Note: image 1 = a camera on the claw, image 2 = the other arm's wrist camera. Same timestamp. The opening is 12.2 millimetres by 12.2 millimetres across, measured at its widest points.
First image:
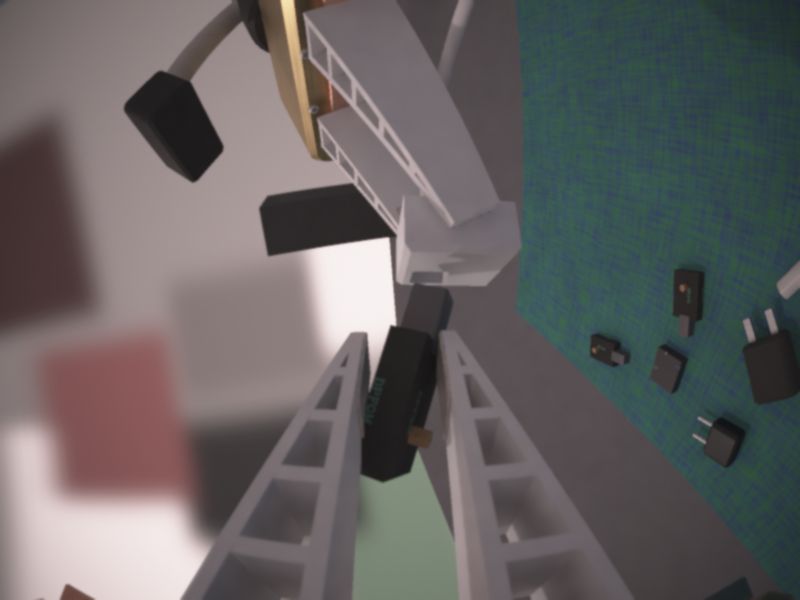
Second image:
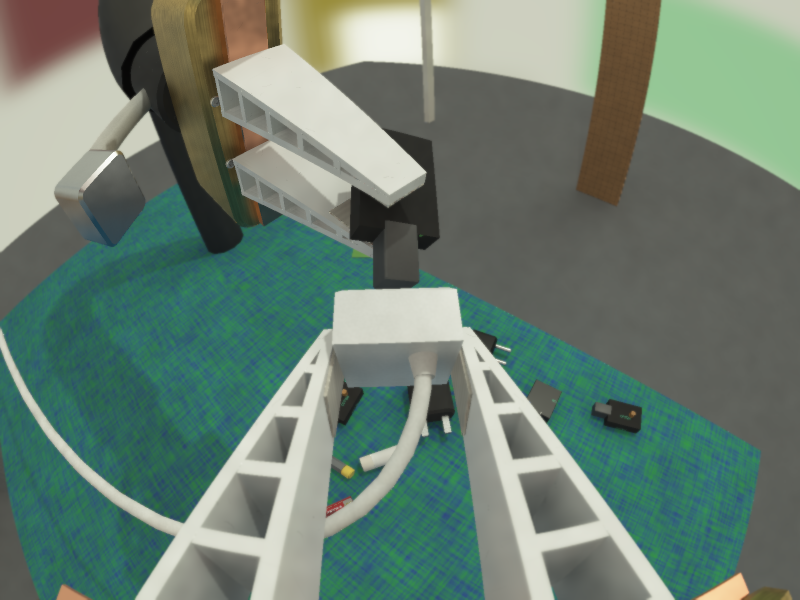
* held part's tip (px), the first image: (434, 292)
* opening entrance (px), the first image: (428, 277)
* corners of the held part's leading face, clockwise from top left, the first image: (413, 282), (448, 288), (453, 301), (421, 295)
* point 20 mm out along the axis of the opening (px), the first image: (430, 335)
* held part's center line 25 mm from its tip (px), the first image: (412, 368)
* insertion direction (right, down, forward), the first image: [-0.01, -0.96, 0.27]
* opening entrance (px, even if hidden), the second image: (418, 303)
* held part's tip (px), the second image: (395, 285)
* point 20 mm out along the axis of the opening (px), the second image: (414, 252)
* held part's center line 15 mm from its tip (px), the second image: (394, 241)
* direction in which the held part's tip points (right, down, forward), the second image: [0.03, 0.97, -0.26]
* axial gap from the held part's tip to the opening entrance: 0.71 cm
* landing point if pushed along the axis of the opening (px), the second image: (396, 305)
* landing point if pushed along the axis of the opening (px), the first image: (433, 271)

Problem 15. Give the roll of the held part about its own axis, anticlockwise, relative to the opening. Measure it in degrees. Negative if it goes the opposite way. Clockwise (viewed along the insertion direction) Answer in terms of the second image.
+22

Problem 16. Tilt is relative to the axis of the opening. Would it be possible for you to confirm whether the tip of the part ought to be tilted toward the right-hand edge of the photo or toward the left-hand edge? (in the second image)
It ought to be tilted toward the right-hand edge.

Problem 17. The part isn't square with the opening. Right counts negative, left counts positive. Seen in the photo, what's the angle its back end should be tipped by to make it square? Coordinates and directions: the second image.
2°

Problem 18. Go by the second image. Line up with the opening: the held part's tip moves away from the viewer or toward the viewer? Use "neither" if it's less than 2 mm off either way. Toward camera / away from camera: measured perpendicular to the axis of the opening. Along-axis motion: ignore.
neither

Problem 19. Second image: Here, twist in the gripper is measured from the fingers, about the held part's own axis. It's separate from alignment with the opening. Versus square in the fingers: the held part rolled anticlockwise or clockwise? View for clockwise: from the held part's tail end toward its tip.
anticlockwise

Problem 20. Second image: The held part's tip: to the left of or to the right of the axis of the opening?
left

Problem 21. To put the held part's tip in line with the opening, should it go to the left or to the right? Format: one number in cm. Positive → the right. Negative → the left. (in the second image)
+0.67

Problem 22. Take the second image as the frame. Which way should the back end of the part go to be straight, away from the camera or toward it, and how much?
Away from the camera, 17 degrees.

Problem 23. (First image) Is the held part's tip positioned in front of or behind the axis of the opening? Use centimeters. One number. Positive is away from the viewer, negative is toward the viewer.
-0.65

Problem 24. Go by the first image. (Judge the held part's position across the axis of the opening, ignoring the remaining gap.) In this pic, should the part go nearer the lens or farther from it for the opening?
Farther
